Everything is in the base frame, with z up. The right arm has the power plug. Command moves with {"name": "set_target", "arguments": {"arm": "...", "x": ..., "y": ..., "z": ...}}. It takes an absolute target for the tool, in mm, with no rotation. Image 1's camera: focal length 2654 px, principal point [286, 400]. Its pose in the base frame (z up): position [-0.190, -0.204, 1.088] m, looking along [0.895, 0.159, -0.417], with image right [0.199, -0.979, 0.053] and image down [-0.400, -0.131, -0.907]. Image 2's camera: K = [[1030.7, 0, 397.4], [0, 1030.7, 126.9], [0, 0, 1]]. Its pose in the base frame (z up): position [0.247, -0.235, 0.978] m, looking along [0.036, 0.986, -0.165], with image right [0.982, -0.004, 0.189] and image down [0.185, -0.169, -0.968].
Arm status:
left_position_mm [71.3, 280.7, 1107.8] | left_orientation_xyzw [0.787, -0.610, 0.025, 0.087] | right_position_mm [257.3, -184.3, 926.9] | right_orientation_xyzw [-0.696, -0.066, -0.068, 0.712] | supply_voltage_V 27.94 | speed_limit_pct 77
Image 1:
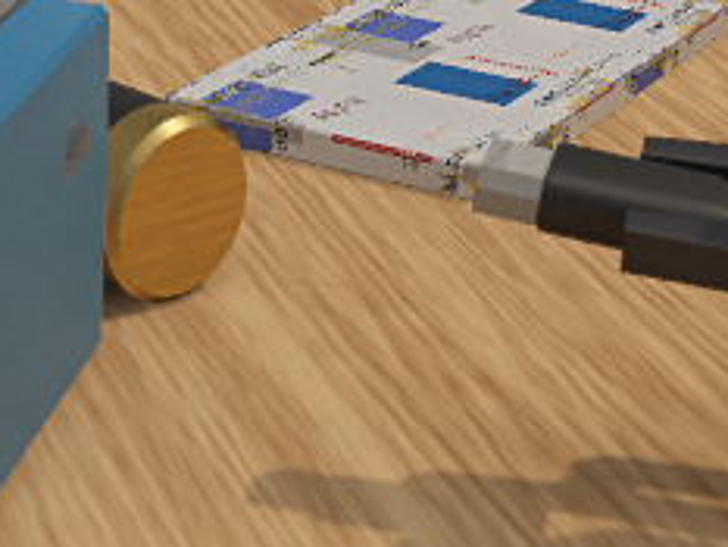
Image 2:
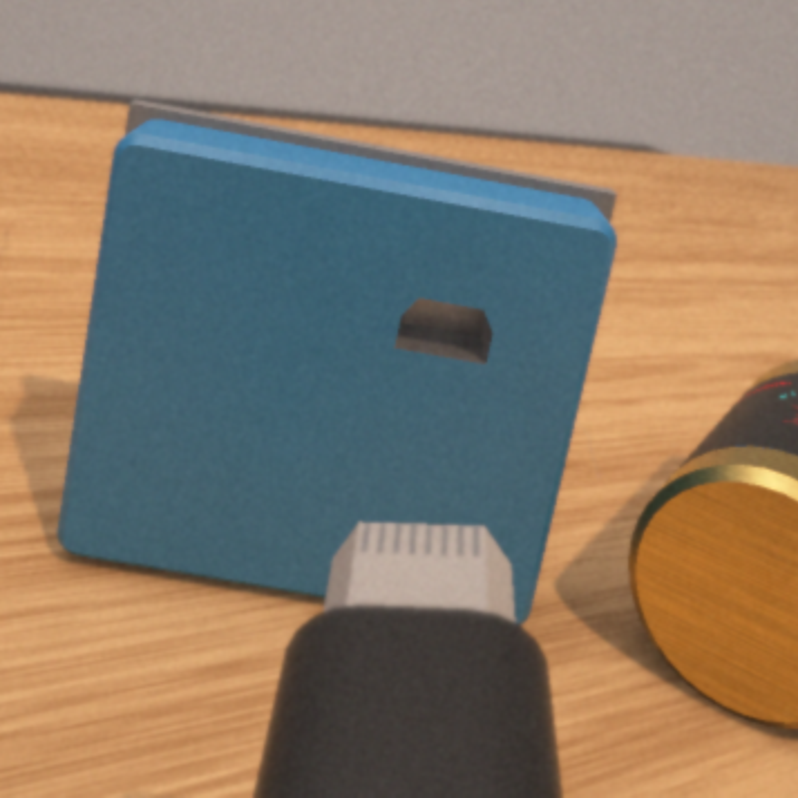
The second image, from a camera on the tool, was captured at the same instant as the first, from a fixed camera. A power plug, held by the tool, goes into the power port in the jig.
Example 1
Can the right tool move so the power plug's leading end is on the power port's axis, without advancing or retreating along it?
{"name": "set_target", "arguments": {"arm": "right", "x": 264.8, "y": -184.3, "z": 919.4}}
